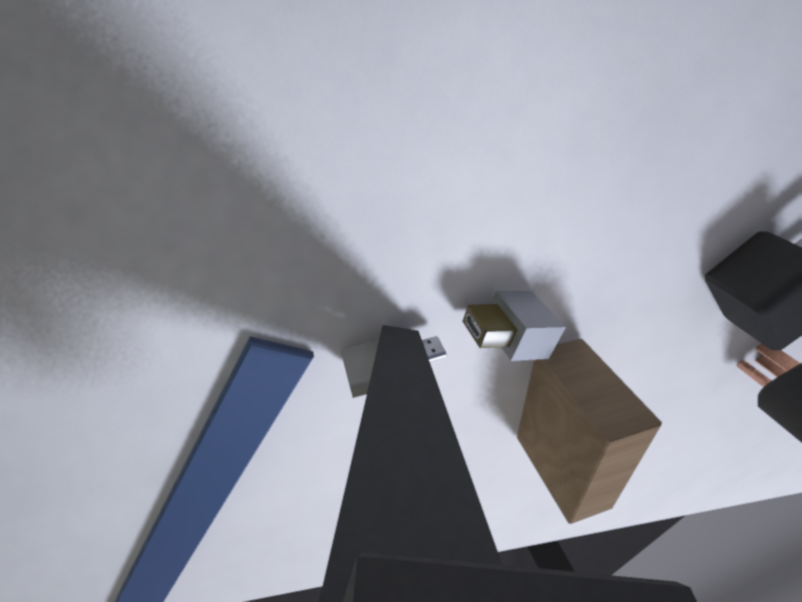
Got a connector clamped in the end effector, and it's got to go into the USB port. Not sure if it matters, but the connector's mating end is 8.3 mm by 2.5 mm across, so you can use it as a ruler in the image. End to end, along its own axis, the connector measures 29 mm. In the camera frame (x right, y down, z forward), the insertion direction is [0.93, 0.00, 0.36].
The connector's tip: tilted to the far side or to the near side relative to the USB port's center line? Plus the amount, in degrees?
12° to the near side
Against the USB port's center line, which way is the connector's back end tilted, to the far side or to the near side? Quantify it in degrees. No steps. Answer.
12° to the far side
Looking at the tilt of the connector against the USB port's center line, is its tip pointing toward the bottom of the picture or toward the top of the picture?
up
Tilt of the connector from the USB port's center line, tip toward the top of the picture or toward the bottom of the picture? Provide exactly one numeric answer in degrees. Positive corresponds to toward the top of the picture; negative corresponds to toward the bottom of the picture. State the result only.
13
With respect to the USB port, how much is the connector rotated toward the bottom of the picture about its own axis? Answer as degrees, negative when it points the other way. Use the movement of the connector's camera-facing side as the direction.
2
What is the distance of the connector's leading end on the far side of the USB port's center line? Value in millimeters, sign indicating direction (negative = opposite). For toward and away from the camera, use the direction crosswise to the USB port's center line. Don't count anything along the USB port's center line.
6.8
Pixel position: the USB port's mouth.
[473, 325]
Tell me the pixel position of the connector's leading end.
[441, 346]
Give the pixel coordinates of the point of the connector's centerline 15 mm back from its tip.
[393, 359]
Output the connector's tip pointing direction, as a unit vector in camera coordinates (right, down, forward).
[0.95, -0.25, 0.17]
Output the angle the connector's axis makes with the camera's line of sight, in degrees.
76
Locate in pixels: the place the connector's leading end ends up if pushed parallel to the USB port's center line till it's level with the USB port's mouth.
[462, 345]
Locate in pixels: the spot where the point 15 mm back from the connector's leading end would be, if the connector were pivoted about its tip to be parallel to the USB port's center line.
[394, 348]
